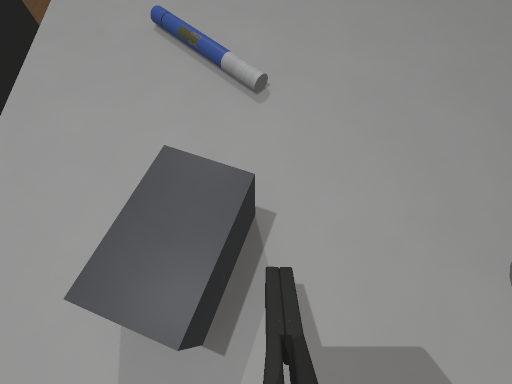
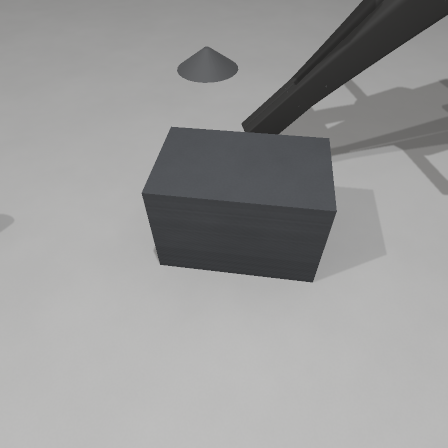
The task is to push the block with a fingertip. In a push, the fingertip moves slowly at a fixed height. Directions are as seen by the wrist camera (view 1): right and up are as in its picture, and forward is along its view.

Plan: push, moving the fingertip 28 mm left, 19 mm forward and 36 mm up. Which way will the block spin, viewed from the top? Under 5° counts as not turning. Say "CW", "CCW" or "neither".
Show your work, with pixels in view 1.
The push goes from [278, 280] to [223, 203].
In view 1, it goes mostly up.
The center of mass is at [183, 246]. Projected to the push's height, it's at [180, 242].
The push's line passes right of the center of mass.
Pushing up, right of the center of mass, turns it counterclockwise.
Answer: CCW
